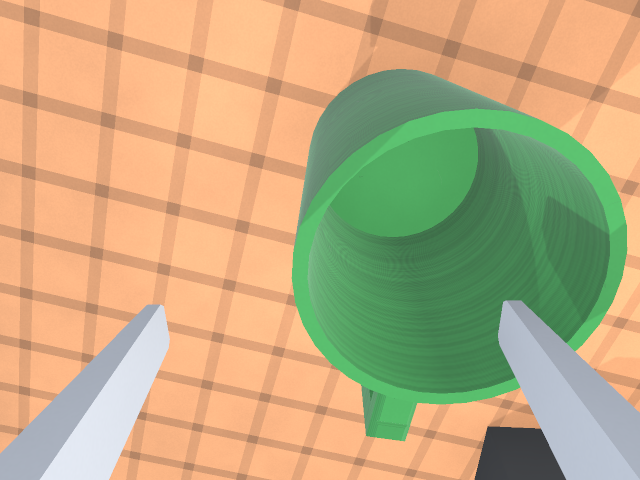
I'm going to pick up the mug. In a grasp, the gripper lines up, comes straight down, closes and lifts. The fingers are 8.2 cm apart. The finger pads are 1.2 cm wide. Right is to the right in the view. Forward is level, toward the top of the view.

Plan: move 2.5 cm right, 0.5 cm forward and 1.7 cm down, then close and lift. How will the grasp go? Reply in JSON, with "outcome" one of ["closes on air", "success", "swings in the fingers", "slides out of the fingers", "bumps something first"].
{"outcome": "success"}

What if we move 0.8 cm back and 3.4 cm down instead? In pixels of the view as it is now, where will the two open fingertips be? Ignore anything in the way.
(203, 284) and (460, 281)

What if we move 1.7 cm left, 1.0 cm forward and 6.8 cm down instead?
(173, 195) and (395, 191)
